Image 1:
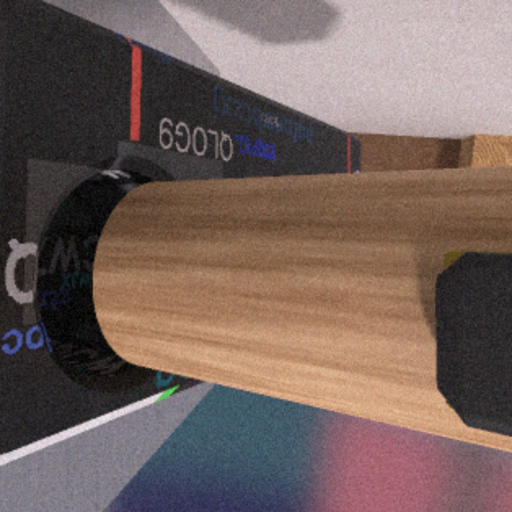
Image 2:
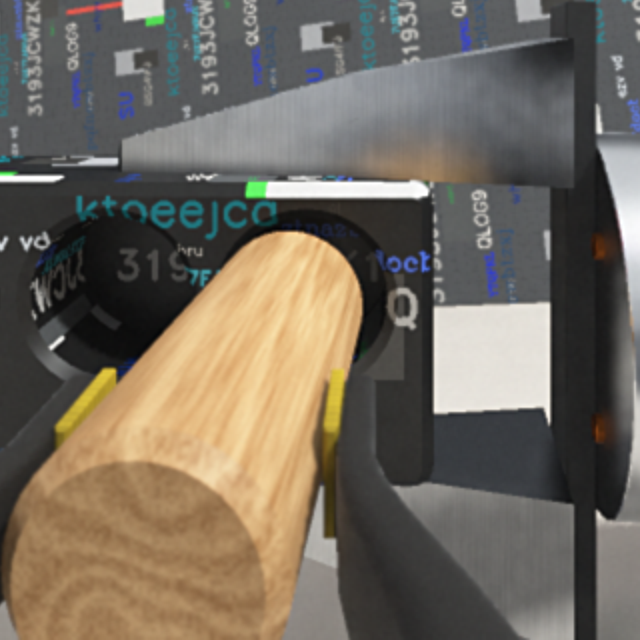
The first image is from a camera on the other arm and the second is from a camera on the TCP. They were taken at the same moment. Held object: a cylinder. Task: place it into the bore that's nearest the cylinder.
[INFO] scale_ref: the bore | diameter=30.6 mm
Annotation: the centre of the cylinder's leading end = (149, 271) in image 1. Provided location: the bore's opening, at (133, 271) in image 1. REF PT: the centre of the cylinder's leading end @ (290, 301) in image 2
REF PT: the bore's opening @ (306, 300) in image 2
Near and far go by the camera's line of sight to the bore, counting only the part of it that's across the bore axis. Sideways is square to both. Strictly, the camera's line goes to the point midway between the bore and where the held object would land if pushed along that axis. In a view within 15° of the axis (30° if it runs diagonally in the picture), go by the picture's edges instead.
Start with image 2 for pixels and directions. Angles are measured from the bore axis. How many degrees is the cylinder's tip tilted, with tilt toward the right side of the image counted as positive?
3°

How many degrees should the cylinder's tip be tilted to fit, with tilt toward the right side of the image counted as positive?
-3°

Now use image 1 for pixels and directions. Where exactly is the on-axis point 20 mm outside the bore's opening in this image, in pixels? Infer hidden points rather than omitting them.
(248, 282)

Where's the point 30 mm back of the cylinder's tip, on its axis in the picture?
(344, 288)

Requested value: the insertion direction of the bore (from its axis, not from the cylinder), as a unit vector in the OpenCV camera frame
[-0.80, 0.02, 0.60]

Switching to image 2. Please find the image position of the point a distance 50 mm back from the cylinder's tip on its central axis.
(213, 446)

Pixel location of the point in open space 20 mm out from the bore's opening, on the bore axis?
(291, 344)

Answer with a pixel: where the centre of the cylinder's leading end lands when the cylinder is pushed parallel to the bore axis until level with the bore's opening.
(291, 300)

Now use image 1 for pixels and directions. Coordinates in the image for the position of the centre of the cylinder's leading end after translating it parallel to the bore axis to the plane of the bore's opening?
(146, 270)

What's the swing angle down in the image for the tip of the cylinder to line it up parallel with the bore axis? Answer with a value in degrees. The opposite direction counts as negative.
0
